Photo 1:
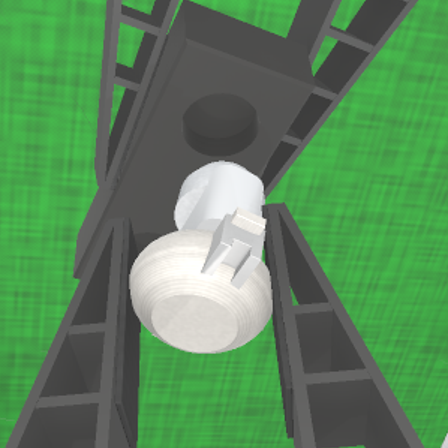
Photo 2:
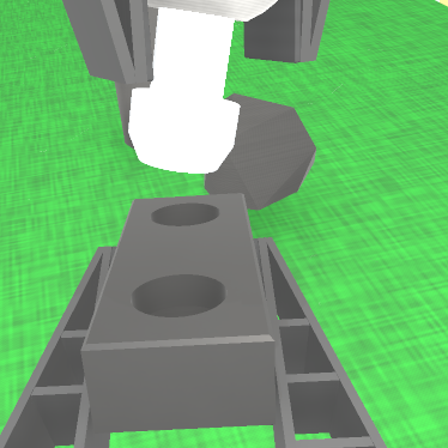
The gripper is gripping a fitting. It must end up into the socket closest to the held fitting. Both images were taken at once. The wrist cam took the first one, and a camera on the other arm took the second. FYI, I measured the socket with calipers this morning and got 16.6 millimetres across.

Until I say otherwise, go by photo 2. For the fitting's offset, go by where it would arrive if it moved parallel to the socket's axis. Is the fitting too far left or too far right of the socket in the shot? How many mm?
Right, 2 mm
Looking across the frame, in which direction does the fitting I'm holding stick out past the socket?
To the right.
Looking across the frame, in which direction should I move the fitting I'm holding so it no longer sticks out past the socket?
To the left.
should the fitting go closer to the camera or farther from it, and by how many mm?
farther from the camera, 3 mm
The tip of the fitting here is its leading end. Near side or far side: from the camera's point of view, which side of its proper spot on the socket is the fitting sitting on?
Near side
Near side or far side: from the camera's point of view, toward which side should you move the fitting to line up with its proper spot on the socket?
Far side
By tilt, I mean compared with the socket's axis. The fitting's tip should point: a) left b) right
b
